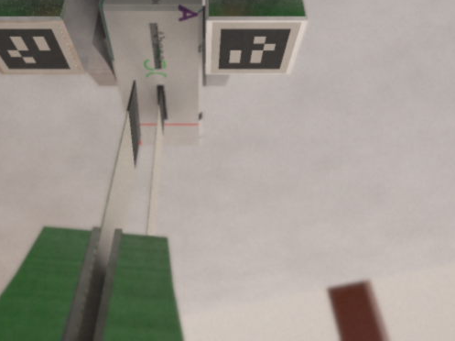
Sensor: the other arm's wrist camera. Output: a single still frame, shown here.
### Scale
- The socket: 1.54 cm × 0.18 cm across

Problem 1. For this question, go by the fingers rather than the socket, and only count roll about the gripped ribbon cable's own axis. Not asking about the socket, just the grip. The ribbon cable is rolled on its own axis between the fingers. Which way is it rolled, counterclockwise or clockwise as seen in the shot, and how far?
Counterclockwise, 9°
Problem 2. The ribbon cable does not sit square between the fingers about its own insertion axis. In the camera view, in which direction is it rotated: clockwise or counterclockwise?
Counterclockwise
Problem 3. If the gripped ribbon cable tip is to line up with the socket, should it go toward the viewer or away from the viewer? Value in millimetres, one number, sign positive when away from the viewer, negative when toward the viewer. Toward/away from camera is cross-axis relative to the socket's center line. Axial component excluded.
+0.6
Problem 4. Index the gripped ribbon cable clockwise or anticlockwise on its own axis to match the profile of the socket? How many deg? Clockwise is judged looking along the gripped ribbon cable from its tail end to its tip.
0°
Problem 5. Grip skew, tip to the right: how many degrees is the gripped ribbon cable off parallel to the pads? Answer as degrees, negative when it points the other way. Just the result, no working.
0
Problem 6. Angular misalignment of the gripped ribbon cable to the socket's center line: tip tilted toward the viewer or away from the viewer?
Away
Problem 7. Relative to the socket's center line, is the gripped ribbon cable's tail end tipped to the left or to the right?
Left
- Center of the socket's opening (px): (155, 48)
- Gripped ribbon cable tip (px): (137, 108)
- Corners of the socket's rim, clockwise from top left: (148, 23), (156, 23), (161, 70), (154, 70)
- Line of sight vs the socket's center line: 44°
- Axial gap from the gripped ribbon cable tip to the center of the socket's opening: 19.0 mm
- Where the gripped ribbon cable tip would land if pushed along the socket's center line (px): (146, 45)
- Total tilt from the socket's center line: 16°
